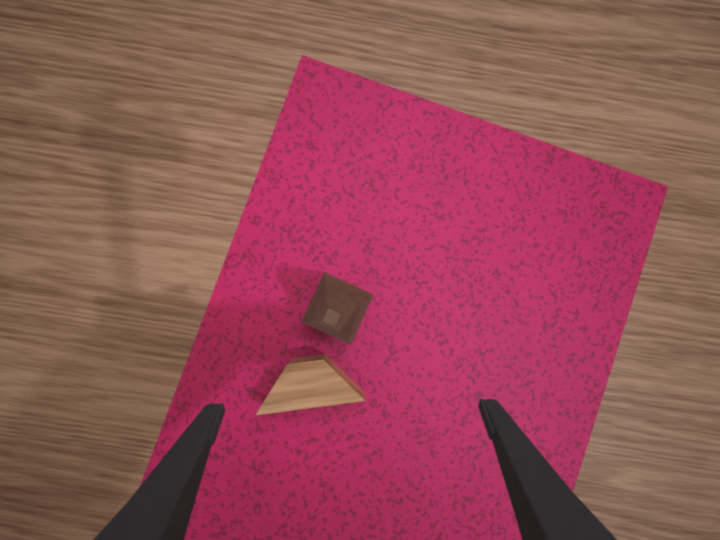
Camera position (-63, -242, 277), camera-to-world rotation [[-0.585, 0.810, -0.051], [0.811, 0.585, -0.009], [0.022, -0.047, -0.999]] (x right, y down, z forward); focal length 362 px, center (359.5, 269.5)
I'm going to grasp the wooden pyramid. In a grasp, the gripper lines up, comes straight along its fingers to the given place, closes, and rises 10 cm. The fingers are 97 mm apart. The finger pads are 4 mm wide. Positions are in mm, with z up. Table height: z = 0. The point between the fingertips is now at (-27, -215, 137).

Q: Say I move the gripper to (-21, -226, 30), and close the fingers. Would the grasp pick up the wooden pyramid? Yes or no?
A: No

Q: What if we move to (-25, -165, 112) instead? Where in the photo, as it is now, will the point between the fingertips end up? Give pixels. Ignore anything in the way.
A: (442, 456)

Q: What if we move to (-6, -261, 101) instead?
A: (248, 360)
